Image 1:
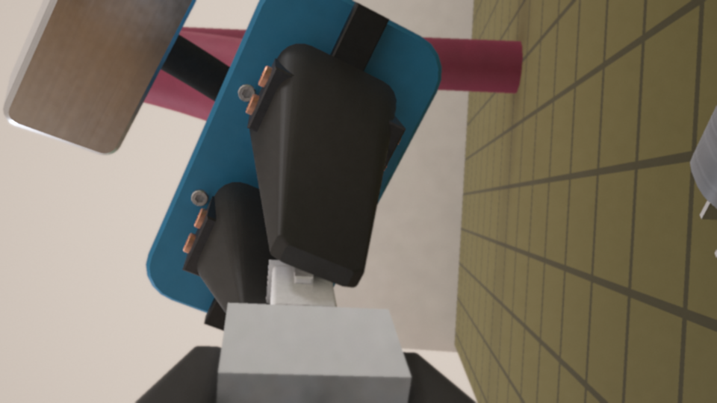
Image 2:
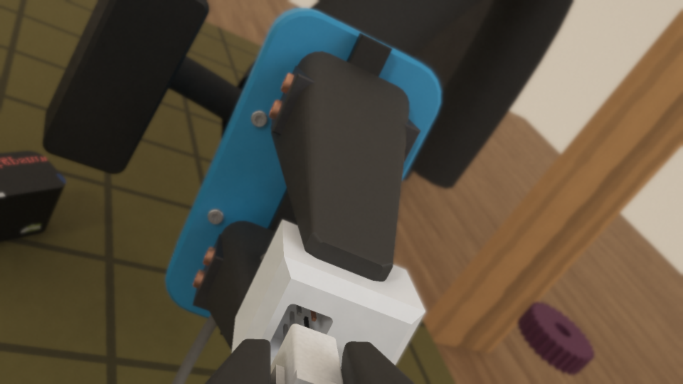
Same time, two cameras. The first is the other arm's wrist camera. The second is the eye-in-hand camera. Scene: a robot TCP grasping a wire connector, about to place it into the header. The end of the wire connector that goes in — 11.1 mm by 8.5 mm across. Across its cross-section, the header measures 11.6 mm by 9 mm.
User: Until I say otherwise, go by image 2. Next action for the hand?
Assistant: It's lined up and straight, so push it straight in.
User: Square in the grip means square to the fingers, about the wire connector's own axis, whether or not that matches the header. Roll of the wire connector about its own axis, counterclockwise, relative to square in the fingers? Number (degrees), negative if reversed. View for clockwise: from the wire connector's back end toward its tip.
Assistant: -20
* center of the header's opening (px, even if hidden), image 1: (306, 346)
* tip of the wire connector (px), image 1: (303, 327)
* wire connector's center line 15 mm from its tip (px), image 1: (300, 287)
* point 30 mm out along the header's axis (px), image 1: (299, 267)
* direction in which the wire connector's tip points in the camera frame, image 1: [0.12, 0.33, -0.94]
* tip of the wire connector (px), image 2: (301, 355)
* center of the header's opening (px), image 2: (299, 336)
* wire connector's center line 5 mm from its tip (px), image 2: (303, 372)
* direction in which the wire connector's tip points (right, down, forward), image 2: [-0.11, -0.32, 0.94]
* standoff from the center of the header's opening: 0.63 cm
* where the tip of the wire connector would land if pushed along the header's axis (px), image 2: (300, 336)
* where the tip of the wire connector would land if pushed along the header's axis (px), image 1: (305, 347)
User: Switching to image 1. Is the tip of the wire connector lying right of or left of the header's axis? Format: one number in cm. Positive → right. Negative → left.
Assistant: -0.02
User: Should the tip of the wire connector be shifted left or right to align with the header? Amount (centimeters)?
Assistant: right, 0.02 cm
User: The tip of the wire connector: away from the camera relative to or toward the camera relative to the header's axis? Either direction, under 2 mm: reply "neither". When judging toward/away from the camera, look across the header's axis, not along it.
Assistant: neither
